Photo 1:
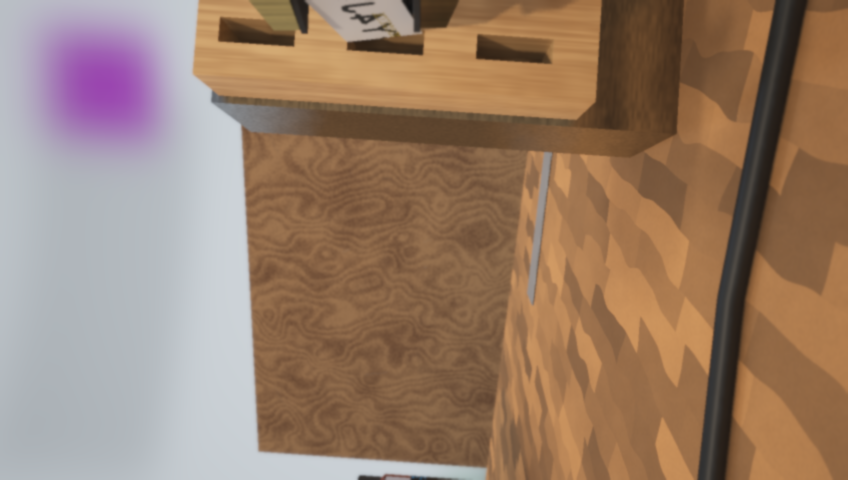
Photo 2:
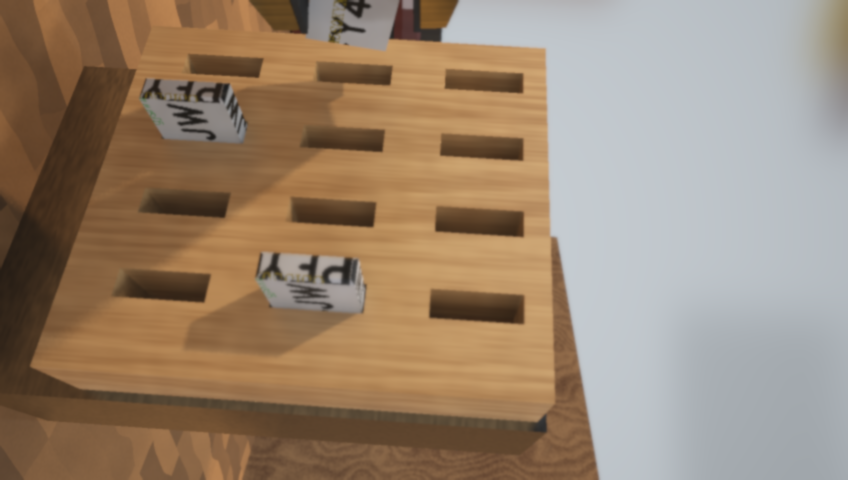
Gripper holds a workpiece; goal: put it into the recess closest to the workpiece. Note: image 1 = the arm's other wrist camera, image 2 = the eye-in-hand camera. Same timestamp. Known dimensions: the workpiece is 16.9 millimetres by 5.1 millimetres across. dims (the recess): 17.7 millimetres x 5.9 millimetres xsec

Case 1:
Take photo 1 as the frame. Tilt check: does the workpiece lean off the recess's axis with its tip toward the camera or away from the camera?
Toward

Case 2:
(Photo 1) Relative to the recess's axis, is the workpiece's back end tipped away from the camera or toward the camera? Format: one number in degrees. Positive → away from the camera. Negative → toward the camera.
3

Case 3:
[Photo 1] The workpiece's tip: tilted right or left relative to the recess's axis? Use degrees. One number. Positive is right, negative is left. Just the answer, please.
13

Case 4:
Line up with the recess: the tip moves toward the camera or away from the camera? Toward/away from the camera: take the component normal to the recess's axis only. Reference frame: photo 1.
Away

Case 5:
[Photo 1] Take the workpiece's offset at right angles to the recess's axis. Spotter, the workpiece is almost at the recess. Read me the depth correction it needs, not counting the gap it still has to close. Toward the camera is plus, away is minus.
-0.9 mm

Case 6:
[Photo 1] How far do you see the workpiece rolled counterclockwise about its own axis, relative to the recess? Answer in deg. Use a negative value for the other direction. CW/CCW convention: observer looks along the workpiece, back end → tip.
5

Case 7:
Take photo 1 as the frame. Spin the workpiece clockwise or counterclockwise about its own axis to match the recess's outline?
Clockwise

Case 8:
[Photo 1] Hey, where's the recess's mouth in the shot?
[385, 40]

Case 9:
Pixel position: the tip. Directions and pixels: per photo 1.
[385, 27]

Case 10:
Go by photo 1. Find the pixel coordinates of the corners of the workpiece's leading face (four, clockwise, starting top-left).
[351, 23], [419, 15], [419, 31], [351, 39]

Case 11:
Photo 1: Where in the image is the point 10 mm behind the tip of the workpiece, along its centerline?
[369, 8]

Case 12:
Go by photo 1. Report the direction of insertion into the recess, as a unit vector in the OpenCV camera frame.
[0.00, 0.03, 1.00]

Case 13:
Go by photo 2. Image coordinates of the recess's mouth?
[352, 73]

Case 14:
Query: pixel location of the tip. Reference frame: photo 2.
[346, 38]

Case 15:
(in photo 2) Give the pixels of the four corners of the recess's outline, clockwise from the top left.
[316, 61], [392, 65], [390, 85], [312, 81]

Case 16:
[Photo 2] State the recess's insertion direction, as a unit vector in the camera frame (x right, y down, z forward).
[-0.01, 0.44, 0.90]

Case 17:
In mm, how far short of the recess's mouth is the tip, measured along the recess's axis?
9.9 mm

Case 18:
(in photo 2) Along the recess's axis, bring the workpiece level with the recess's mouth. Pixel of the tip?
[350, 70]

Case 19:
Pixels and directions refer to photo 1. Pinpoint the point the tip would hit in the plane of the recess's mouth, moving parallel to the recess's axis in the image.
[387, 43]
